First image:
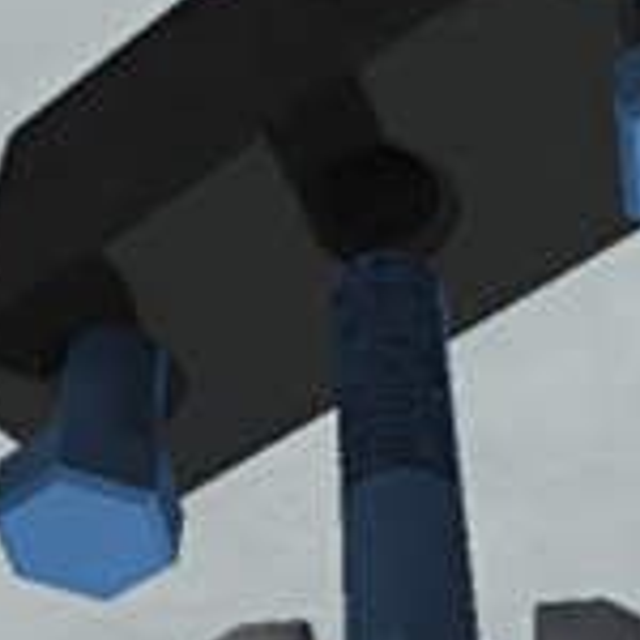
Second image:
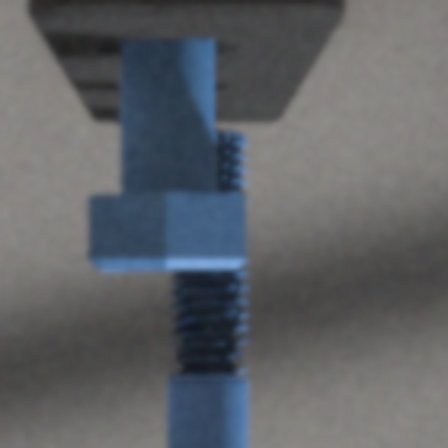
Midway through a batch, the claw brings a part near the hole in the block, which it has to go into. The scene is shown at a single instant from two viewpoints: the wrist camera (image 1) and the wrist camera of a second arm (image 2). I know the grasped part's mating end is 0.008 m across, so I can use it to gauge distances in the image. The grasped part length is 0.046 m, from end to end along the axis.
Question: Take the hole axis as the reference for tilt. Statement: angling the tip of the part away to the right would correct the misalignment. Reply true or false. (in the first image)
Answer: true

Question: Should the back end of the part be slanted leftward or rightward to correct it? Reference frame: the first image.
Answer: It should be slanted leftward.

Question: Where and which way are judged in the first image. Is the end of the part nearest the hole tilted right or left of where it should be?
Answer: left

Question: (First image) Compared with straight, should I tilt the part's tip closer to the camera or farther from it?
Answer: Closer to the camera.

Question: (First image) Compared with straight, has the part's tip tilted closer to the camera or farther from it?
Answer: Farther from the camera.

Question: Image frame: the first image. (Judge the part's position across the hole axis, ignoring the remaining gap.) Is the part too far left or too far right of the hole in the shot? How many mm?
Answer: Right, 1 mm

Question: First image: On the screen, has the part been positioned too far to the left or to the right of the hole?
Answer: It has been positioned too far to the right.

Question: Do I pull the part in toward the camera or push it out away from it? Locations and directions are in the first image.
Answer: Pull it in toward the camera, 4 mm.
